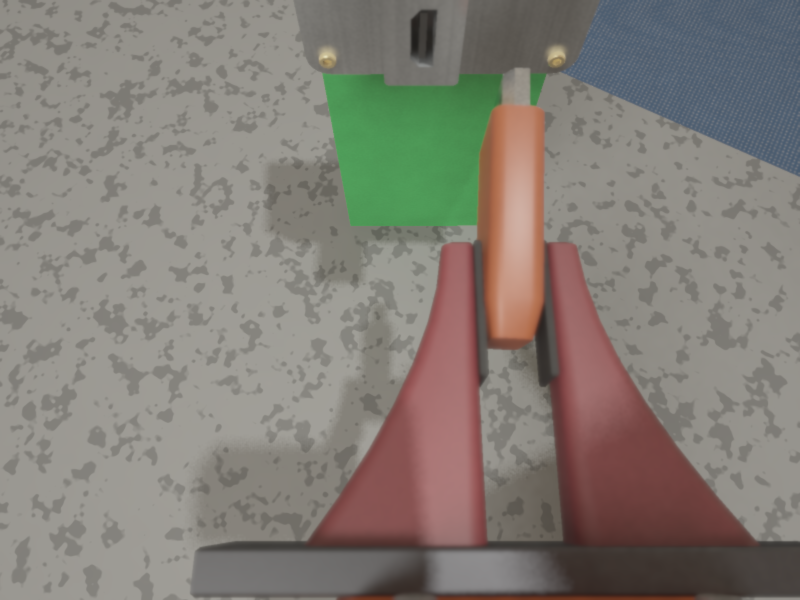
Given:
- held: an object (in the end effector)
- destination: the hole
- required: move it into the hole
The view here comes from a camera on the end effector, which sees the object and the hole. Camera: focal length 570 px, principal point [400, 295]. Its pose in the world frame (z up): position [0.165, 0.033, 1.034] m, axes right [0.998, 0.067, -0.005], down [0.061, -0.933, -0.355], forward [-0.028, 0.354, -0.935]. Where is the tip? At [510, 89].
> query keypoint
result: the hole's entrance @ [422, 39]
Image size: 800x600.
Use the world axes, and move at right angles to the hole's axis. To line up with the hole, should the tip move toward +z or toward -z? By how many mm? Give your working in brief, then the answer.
Move to the right ≈ -16.1 mm, along [0.99, 0.07, 0.14]
Move further from the camera ≈ -4.2 mm, along [0.14, 0.01, -0.99]
z: -16.1 × 0.14 + -4.2 × -0.99 = 1.9 mm
Final answer: +z, 1.9 mm
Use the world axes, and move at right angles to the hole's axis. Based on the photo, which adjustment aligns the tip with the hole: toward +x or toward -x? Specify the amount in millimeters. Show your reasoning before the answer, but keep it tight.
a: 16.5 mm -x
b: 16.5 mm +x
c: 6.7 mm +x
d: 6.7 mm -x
Move to the right ≈ -16.1 mm, along [0.99, 0.07, 0.14]
Move further from the camera ≈ -4.2 mm, along [0.14, 0.01, -0.99]
x: -16.1 × 0.99 + -4.2 × 0.14 = -16.5 mm
Final answer: a
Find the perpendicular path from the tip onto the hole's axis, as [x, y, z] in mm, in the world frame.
[-16.5, -1.1, 2.0]
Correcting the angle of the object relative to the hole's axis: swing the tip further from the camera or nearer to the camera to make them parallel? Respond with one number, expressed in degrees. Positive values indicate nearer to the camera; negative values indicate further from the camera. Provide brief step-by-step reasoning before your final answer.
Tip at [510, 89]
30 mm back along its center line: [507, 240]
If it were straight, that would be at [522, 230]
The difference has a component of 10.7 px further from the camera
At about 2.58 px/mm, that's 10.7 / 2.58 = 4.1 mm
Its tail end leans asin(4.1 / 30) = 8° that way, so its tip points nearer to the camera
Final answer: -8
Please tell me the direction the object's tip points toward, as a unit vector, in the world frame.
[-0.01, 0.99, 0.15]
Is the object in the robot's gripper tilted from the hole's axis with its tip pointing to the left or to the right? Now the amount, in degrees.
right, 5°
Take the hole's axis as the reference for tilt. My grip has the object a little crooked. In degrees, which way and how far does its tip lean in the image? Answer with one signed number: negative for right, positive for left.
-5°
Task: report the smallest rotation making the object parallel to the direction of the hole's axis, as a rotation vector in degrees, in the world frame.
[-8, -1, 3]
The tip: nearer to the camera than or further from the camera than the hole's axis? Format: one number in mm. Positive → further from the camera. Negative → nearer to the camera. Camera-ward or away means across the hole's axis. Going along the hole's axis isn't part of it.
4.2
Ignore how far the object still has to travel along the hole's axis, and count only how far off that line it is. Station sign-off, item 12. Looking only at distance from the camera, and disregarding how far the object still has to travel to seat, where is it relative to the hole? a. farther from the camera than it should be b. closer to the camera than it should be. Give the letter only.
a
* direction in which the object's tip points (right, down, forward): [0.06, -0.98, 0.21]
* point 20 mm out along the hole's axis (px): [424, 125]
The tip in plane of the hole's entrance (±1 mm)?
no
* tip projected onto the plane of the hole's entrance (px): [506, 47]
